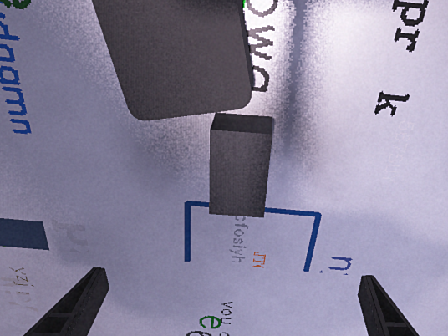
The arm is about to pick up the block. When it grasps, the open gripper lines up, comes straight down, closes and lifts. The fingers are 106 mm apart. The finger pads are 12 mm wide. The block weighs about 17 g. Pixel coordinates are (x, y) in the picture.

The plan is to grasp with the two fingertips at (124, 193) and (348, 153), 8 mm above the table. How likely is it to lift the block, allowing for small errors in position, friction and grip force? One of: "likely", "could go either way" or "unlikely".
likely
